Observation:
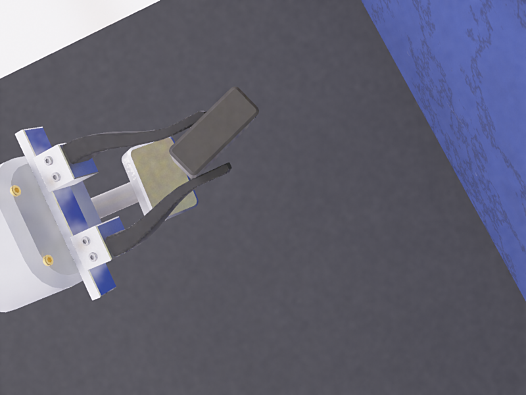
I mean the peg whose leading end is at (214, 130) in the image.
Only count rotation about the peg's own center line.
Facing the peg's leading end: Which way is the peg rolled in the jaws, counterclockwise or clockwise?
counterclockwise

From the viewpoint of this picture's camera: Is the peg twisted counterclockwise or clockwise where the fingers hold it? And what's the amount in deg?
counterclockwise, 21°

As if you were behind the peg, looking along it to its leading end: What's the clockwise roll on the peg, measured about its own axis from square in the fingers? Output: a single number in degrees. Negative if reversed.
21
